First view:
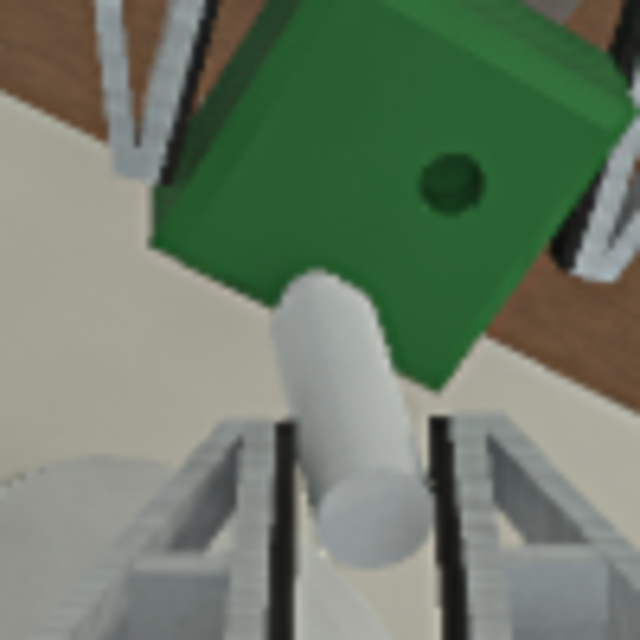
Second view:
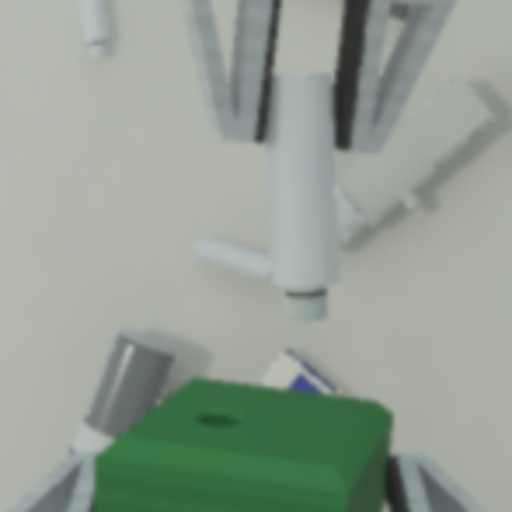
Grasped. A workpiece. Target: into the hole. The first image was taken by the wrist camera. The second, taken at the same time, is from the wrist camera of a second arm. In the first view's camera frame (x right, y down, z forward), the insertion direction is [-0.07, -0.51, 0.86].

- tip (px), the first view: (314, 299)
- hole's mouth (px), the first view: (451, 186)
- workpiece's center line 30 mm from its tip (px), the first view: (373, 508)
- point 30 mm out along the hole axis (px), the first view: (490, 352)
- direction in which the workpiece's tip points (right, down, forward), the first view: [-0.17, -0.55, 0.82]
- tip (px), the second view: (307, 317)
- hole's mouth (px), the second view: (219, 418)
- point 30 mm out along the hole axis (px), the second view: (230, 180)
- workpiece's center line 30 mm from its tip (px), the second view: (296, 84)
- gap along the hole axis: 11.9 mm
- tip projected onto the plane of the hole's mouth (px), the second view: (301, 405)
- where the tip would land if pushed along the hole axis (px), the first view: (309, 236)
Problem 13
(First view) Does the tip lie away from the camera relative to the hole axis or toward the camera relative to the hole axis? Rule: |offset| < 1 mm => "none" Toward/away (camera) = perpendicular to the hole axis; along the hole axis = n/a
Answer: away
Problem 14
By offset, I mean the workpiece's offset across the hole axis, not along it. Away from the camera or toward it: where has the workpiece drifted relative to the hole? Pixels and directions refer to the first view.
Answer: Away from it
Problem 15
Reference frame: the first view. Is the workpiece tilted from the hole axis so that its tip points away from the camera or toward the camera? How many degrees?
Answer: toward, 3.5°
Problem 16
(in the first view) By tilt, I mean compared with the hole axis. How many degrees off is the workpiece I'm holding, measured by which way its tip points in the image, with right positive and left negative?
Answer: -5.1°
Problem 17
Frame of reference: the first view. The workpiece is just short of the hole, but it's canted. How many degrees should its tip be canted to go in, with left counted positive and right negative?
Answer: -5.1°
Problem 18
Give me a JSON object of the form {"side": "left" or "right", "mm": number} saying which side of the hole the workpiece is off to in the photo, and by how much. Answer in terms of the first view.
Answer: {"side": "left", "mm": 13.0}
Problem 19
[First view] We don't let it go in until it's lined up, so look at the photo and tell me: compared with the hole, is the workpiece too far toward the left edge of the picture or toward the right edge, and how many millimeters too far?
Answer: Toward the left edge, 13.0 mm
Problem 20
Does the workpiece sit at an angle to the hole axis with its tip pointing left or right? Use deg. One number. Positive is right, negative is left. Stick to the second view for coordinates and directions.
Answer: 6.1
